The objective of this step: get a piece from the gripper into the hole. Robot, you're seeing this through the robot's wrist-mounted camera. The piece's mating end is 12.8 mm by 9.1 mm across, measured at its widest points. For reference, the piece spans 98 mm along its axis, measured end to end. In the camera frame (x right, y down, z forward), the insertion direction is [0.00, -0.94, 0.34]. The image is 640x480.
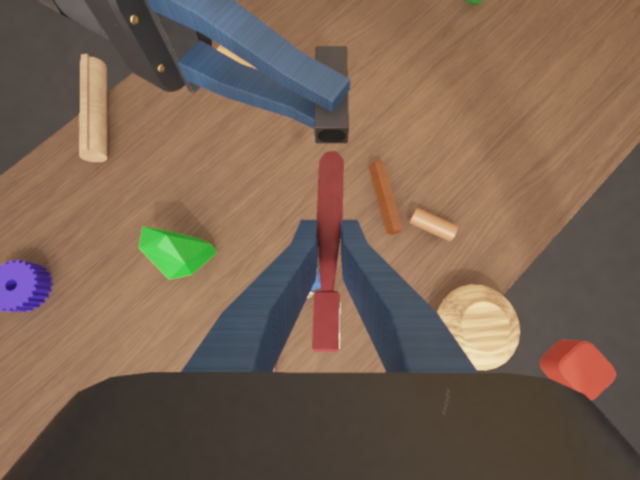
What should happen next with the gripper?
Twist the piece 9° clockwise, as seen from its tail end. Then slide it straight in.
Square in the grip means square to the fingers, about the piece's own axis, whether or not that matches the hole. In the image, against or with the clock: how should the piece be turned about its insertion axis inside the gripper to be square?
with the clock
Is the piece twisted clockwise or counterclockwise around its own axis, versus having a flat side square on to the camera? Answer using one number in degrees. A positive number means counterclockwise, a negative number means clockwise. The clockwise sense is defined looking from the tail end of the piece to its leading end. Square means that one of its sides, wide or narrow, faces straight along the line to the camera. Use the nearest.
10
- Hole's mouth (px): (331, 136)
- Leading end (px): (331, 154)
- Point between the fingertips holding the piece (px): (329, 236)
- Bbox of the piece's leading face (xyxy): [324, 151, 339, 157]
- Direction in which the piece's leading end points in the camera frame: [0.03, -0.94, 0.34]
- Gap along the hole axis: 11.2 mm
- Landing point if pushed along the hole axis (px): (331, 136)
